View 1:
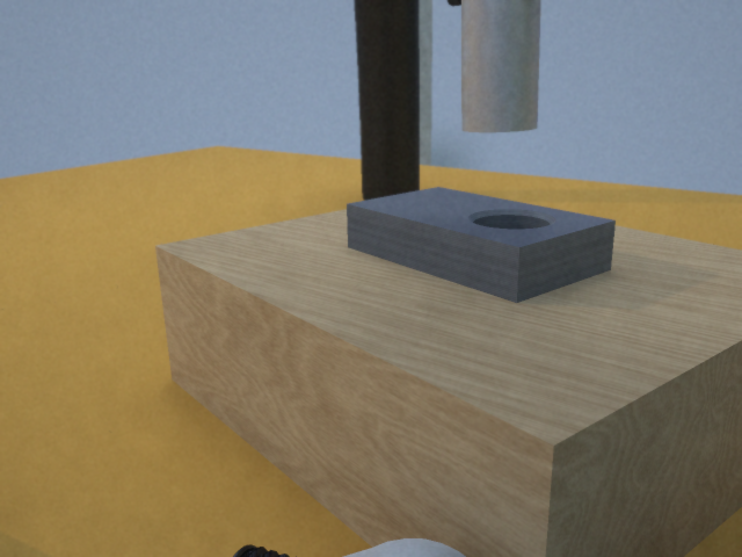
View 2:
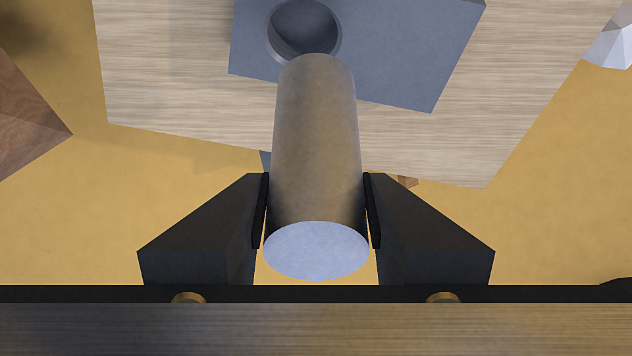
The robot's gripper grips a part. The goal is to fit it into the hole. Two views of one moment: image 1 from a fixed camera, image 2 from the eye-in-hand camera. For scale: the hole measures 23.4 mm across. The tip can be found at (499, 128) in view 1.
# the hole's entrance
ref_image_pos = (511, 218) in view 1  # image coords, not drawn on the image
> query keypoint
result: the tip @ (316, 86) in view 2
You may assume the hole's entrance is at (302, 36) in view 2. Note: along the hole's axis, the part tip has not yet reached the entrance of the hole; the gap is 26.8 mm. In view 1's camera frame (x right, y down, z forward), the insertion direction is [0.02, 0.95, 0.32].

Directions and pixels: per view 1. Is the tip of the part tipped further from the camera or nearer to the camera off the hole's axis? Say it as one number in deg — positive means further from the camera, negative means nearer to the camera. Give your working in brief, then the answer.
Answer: If it were straight, the part would be seen about 84° from end-on
It's seen about 85° from end-on
Its rear end leans 85 - 84 = 1° further from the camera, so its tip points nearer to the camera
Answer: -1
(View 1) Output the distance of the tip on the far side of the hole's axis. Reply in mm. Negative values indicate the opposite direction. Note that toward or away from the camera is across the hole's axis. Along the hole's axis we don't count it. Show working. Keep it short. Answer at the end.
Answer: View 1: tip at (499, 128), hole at (511, 218)
View 2: tip at (316, 86), hole at (302, 36)
Let g be the gap along the axis, d the offset away from view 1's camera, and s the offset to the right in view 1
s ≈ -4.8 mm
In view 1 it looks 26.7 mm out along the axis: 0.97 g + 0.23 d = 26.7
In view 2 it looks 13.3 mm out along the axis: 0.52 g + 0.71 d + 0.48 s = 13.3
Solving: g = 27.0 mm, d = 2.2 mm
Answer: 2.2
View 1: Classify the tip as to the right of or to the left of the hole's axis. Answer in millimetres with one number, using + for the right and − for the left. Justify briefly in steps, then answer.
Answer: Tip at (499, 128), hole at (511, 218)
Gap along the axis ≈ 26.8 mm
Pushed straight in, it lands at (495, 216)
Its miss has a component of 15.7 px to the left
Scale that way ≈ 3.29 px/mm
Offset = 15.7 / 3.29 = 4.8 mm
Answer: -4.8
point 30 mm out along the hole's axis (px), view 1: (516, 118)
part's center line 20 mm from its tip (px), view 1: (500, 58)
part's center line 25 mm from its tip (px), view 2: (316, 145)
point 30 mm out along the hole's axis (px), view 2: (296, 92)
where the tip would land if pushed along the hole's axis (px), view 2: (318, 36)
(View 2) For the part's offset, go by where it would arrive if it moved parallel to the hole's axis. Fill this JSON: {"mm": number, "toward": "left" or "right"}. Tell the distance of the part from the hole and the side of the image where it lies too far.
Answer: {"mm": 5.3, "toward": "right"}
